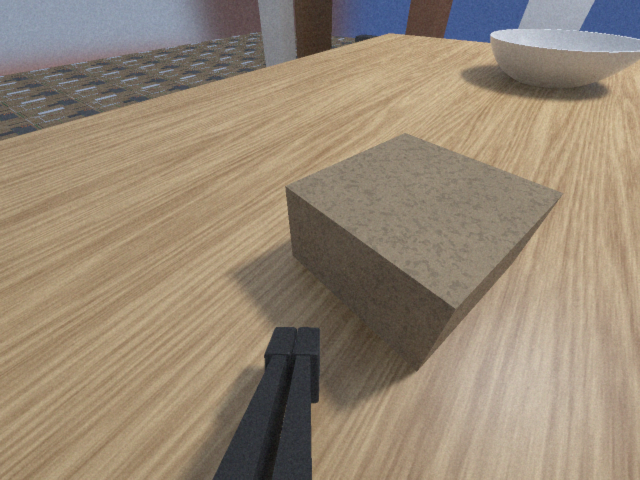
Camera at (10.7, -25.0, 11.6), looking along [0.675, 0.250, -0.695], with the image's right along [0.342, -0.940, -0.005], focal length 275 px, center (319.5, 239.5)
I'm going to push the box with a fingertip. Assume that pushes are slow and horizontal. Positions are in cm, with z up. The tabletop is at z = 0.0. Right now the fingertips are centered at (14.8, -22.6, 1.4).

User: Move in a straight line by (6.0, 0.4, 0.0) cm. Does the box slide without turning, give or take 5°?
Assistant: No

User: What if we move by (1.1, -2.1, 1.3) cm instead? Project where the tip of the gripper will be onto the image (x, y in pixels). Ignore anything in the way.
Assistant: (360, 322)

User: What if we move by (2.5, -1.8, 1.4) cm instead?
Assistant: (362, 288)

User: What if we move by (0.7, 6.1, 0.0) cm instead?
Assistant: (180, 288)
